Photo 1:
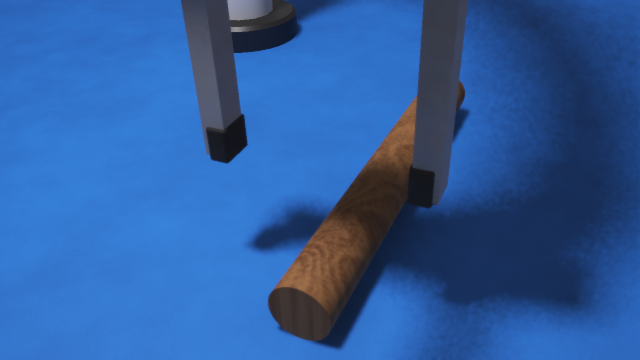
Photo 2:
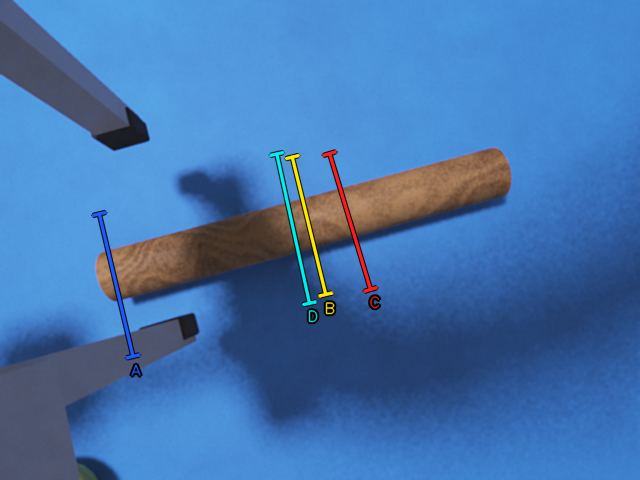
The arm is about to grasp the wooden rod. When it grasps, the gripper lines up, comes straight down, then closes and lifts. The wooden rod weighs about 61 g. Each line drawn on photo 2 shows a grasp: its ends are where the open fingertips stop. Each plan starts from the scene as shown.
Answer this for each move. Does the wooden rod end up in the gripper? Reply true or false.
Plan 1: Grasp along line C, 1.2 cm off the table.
true
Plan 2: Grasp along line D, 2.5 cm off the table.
false
